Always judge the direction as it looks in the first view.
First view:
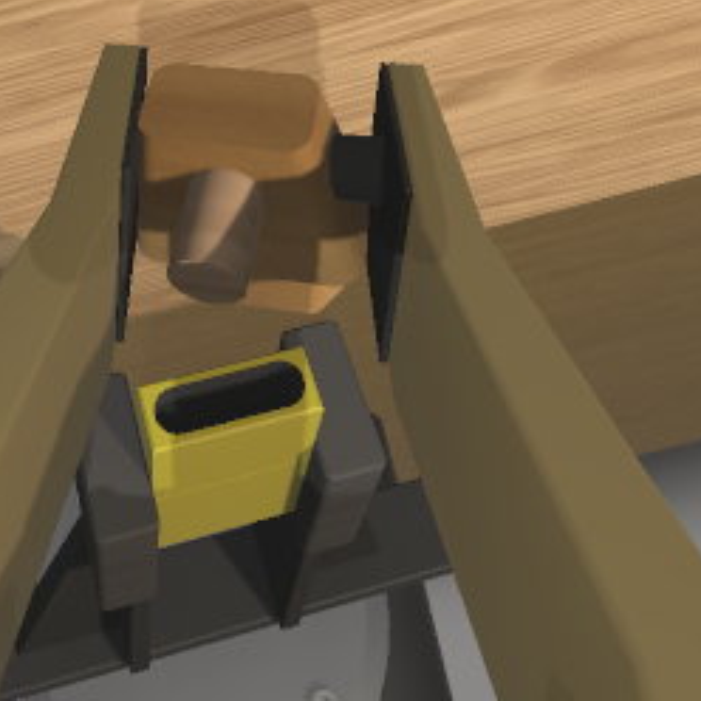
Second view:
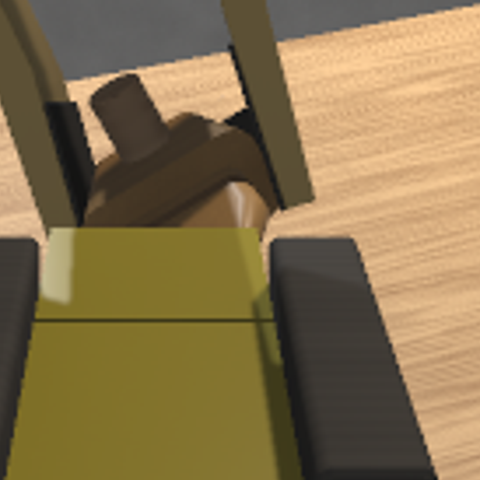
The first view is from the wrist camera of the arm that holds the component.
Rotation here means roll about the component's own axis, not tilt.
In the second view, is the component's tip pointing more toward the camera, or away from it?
toward

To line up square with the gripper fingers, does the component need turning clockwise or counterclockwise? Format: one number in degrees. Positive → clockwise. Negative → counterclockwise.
-10
